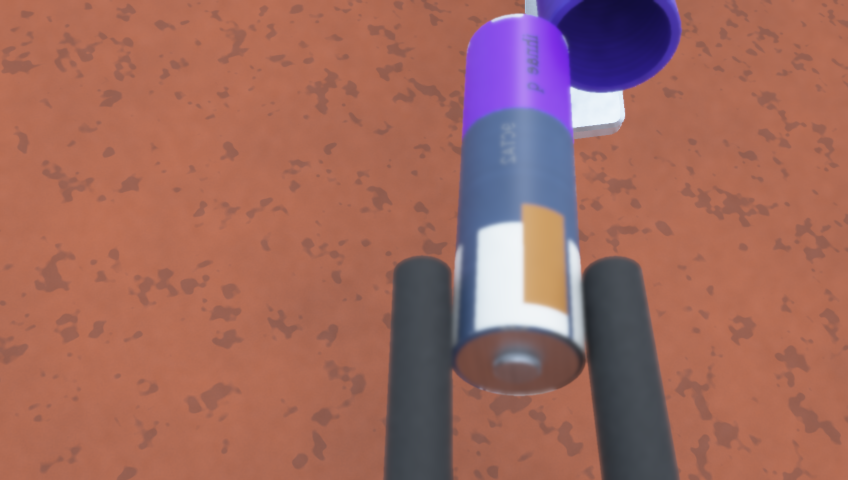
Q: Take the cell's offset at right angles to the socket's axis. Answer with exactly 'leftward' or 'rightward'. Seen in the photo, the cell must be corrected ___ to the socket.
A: rightward
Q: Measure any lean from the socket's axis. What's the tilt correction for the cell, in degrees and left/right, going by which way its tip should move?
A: 3° left
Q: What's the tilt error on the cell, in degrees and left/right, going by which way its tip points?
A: 3° right
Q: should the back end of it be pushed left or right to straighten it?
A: right
